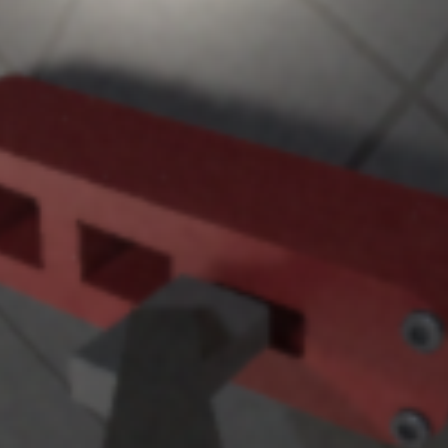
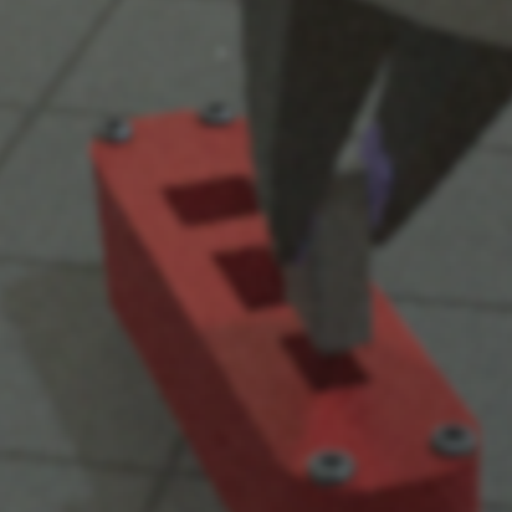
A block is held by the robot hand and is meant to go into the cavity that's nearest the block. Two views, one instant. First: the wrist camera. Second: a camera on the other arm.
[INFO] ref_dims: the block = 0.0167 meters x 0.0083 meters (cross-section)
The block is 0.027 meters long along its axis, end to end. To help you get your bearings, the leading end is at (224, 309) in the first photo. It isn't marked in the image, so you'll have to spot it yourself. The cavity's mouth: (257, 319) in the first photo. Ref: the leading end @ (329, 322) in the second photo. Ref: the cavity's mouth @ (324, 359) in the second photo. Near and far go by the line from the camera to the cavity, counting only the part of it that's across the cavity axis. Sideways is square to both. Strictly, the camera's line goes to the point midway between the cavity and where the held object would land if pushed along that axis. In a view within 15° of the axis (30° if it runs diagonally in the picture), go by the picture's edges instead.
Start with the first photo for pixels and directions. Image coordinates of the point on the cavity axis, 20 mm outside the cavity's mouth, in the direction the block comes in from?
(181, 385)

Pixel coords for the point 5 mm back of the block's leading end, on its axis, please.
(205, 325)

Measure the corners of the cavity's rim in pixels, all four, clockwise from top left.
(210, 278), (306, 313), (304, 361), (210, 325)

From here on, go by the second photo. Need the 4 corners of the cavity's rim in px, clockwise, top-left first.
(274, 336), (333, 324), (374, 383), (314, 395)

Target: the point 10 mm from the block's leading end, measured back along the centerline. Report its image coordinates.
(327, 259)

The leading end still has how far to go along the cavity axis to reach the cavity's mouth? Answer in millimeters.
3.5 mm

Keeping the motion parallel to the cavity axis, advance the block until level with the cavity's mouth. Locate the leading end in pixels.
(330, 343)

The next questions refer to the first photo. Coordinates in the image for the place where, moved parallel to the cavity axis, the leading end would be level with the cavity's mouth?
(236, 299)

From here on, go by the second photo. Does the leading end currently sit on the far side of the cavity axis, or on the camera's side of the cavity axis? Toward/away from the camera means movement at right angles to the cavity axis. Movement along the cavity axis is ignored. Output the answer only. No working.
far side

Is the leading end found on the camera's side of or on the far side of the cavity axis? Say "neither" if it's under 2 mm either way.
far side

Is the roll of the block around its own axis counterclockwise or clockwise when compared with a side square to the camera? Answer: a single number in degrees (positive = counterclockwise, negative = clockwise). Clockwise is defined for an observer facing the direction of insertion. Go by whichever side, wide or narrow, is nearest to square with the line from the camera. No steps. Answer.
18

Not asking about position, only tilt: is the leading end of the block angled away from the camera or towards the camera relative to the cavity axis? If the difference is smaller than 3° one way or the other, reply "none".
none

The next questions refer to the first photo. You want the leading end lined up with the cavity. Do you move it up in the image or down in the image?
down

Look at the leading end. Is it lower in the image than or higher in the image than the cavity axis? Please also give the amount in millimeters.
4.5 mm higher
